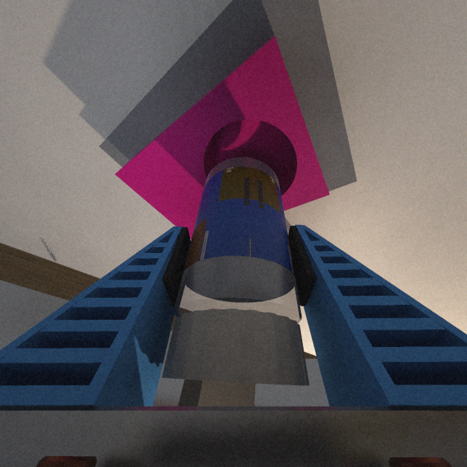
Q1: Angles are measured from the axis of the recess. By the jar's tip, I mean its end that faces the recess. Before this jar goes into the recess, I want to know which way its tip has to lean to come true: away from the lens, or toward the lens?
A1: Away from the lens
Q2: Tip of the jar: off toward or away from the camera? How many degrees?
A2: Toward, 2°
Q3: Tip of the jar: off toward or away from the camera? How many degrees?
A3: Toward, 2°
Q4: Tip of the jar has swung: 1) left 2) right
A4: 1
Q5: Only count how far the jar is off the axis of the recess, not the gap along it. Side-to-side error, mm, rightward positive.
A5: -1.8 mm
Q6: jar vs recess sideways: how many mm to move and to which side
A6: 1.8 mm, right
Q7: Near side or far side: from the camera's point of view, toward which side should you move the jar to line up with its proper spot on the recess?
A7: Near side
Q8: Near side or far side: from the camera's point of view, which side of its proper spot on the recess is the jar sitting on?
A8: Far side
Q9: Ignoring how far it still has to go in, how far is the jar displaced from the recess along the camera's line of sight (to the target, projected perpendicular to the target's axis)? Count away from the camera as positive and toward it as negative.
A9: +8.8 mm
